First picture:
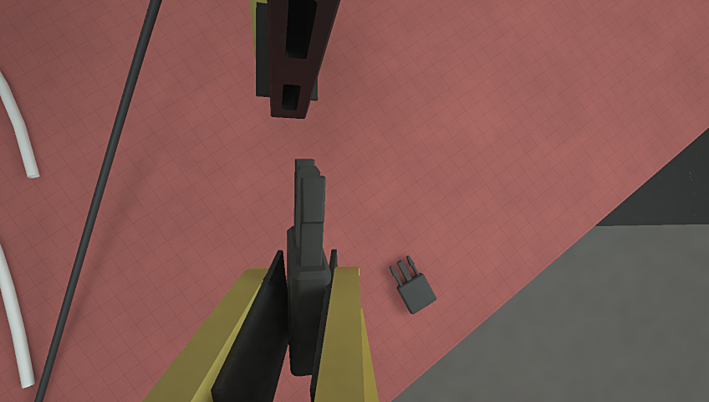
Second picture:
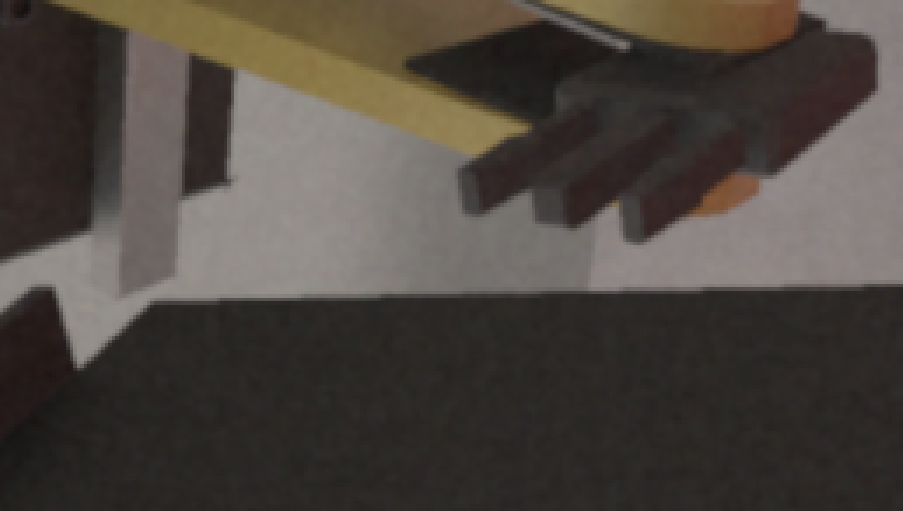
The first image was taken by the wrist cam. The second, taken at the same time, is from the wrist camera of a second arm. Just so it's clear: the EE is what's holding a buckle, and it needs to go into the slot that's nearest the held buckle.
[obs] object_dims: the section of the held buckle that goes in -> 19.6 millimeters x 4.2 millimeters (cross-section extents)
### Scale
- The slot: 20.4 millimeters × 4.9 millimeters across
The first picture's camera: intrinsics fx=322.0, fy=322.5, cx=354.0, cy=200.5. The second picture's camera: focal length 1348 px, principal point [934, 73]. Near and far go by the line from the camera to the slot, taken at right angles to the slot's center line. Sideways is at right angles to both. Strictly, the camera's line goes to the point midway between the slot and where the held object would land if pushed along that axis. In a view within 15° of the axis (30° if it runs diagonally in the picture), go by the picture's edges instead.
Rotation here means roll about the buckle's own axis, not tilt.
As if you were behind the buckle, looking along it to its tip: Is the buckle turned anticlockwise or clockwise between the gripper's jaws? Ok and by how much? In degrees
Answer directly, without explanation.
clockwise, 14°

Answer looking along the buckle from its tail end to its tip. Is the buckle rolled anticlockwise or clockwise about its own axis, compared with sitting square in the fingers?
clockwise

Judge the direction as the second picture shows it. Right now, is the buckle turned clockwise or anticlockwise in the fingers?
anticlockwise
